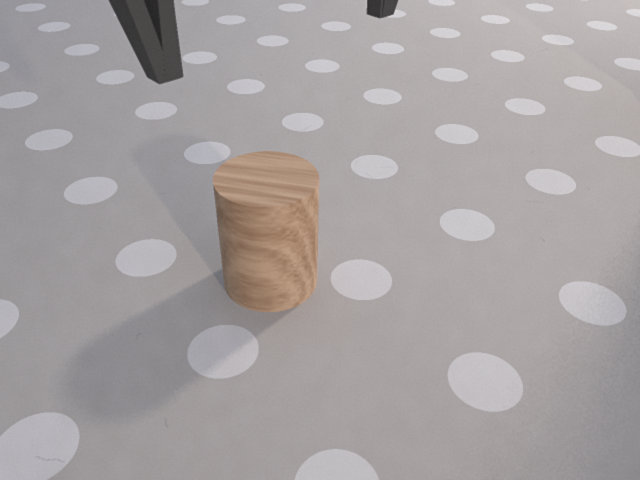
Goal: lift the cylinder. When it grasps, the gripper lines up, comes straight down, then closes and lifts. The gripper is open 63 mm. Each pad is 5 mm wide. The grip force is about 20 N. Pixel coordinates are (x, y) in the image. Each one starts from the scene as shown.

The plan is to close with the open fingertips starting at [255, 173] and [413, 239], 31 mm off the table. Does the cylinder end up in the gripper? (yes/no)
no

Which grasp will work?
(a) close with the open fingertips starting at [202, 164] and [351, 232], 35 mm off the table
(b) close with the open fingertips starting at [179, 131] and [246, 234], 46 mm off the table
(a)

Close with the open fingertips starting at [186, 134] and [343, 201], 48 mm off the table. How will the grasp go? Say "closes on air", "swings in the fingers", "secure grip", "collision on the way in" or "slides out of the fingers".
closes on air

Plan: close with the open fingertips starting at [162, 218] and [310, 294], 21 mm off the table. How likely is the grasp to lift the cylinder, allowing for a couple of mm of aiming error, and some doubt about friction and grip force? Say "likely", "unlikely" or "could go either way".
unlikely

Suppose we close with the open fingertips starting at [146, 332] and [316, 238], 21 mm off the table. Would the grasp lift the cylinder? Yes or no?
No

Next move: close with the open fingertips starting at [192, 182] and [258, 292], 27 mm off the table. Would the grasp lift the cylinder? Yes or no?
No

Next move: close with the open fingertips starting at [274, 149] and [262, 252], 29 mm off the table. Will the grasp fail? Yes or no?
No

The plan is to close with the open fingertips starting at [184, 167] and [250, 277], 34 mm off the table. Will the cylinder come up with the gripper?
No.
